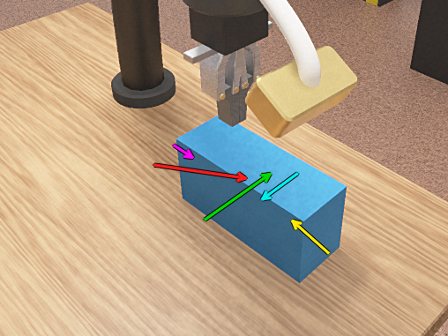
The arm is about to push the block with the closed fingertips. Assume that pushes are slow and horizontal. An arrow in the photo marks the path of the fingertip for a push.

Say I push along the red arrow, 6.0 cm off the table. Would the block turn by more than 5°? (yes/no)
yes
